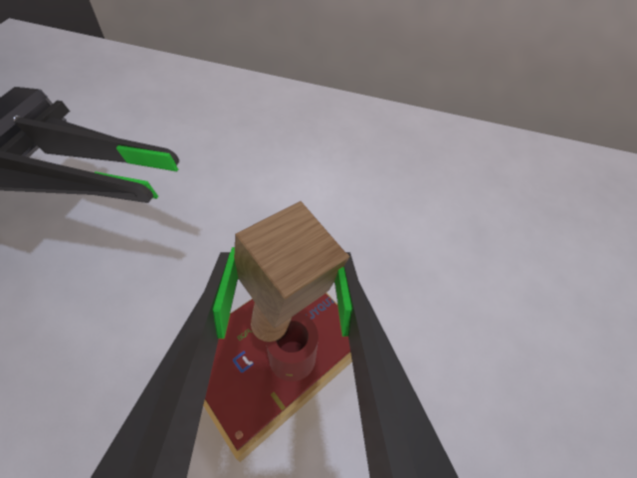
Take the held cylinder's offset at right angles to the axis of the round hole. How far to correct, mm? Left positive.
-11.9 mm
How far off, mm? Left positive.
11.9 mm
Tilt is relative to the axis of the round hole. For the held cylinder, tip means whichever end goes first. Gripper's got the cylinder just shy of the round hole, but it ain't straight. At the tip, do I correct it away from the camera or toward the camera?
Toward
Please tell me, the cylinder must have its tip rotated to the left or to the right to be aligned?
To the right.
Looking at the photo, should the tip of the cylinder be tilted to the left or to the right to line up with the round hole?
To the right.
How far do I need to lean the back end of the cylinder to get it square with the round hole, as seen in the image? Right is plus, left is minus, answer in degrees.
-9°
